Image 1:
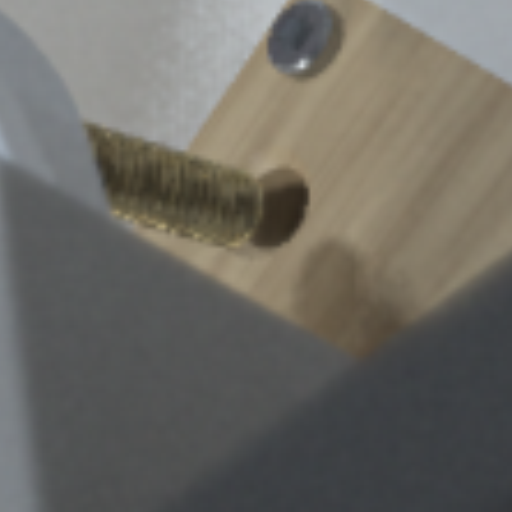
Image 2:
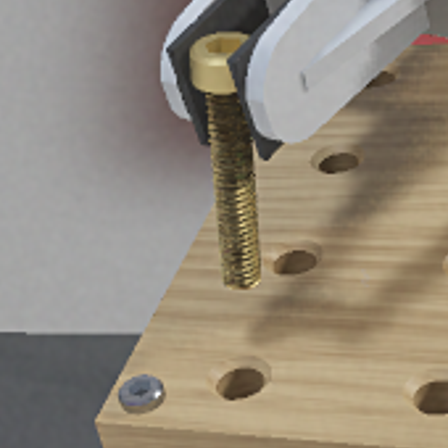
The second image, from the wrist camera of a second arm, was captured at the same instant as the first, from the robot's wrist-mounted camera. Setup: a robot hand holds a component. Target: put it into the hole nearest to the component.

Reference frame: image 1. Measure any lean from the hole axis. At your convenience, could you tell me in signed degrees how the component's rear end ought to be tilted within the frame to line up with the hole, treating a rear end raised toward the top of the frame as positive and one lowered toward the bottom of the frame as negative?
+7°
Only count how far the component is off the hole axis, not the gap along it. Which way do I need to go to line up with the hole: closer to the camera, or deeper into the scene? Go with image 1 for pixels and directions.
Deeper into the scene.
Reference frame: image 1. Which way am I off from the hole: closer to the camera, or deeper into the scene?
Closer to the camera.
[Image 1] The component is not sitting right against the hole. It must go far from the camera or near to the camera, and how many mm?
Far from the camera, by 9.1 mm.
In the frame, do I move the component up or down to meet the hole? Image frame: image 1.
up
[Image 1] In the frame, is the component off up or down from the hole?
down
